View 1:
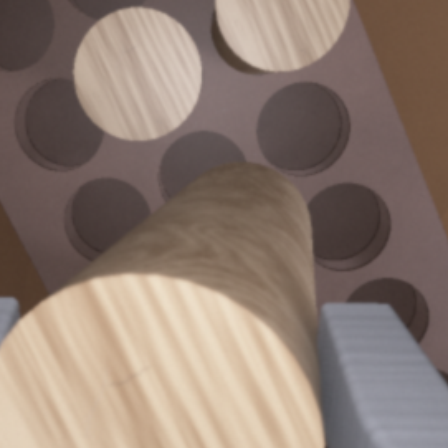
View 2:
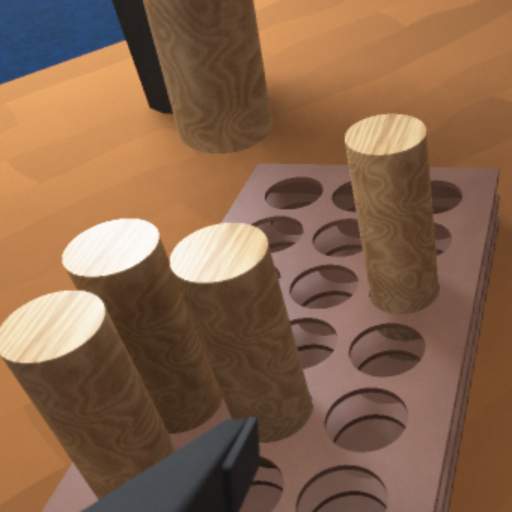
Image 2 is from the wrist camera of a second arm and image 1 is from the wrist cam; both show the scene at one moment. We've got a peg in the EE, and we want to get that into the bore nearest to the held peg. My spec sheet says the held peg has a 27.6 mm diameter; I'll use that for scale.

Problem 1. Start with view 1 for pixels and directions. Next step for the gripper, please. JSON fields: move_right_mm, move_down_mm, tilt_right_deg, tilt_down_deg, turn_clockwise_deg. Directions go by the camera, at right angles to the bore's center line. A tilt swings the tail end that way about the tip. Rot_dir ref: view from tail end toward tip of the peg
{"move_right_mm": -7.4, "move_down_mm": 0.2, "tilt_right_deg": 7, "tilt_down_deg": 1, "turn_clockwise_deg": 0}
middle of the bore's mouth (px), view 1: [203, 176]
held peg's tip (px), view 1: [240, 231]
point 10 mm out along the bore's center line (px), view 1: [203, 181]
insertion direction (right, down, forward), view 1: [0.06, -0.26, 0.96]
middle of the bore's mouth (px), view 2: [300, 343]
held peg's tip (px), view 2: [225, 126]
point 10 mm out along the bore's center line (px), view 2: [295, 323]
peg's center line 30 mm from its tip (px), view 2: [205, 27]
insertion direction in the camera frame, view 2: [0.09, 0.70, 0.70]
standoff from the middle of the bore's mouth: 86.4 mm
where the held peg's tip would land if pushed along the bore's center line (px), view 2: [285, 336]
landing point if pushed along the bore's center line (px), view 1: [226, 176]
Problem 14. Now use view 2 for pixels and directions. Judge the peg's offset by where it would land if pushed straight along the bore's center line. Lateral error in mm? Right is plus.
-4.6 mm
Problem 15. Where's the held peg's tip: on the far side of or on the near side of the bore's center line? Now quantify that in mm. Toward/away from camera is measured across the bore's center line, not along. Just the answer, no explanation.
far side, 5.8 mm
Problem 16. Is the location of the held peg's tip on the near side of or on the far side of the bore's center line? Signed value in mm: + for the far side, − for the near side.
+5.8
